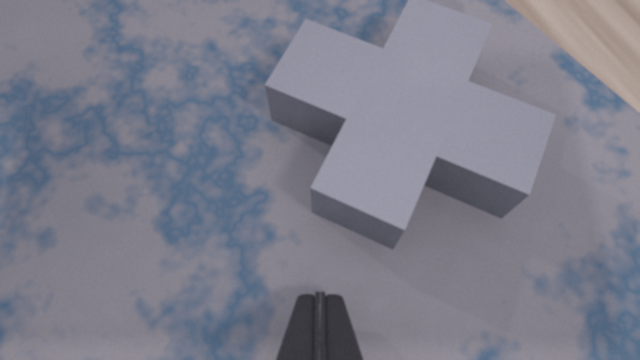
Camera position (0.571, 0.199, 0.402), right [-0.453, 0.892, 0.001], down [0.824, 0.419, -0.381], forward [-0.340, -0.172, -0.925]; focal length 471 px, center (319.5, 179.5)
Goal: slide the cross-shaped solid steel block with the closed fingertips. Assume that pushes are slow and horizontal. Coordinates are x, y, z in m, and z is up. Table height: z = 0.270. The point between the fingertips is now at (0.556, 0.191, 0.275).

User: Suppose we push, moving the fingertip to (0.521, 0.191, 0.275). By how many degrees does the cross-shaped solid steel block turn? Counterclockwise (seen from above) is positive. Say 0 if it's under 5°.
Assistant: 0

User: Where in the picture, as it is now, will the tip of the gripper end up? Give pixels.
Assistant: (372, 194)

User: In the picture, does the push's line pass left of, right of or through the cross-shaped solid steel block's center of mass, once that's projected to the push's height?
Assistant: Through it

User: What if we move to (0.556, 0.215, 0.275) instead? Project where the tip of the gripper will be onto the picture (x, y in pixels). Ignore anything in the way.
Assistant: (401, 348)

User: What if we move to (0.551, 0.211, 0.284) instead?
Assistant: (400, 320)

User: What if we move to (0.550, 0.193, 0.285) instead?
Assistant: (336, 282)
